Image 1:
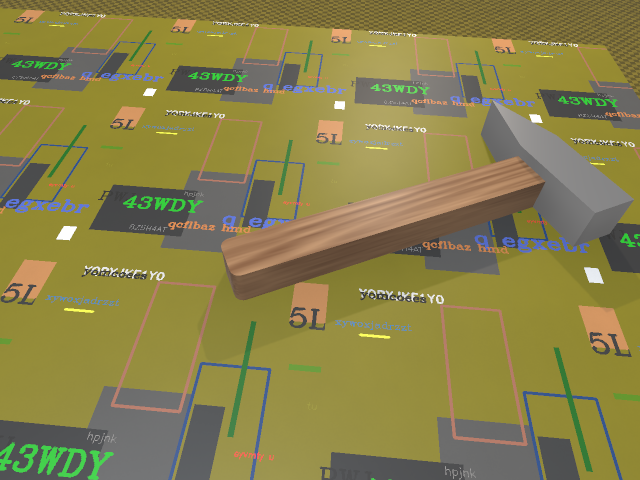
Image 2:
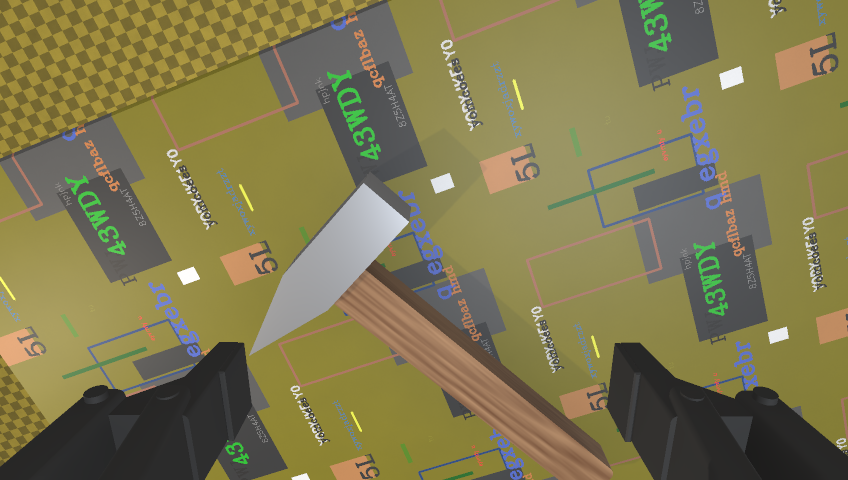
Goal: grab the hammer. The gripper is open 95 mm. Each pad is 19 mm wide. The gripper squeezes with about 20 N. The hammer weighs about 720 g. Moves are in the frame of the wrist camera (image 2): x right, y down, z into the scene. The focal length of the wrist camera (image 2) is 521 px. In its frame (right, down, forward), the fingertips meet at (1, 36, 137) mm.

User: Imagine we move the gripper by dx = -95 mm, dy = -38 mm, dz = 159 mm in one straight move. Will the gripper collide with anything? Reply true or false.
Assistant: true

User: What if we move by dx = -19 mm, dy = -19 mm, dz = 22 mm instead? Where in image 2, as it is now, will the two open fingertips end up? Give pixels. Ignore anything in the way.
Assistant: (211, 294) and (522, 294)

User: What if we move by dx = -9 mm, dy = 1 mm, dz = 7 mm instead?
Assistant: (226, 370) and (569, 371)

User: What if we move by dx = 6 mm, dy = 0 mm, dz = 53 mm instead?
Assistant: (314, 337) and (575, 337)
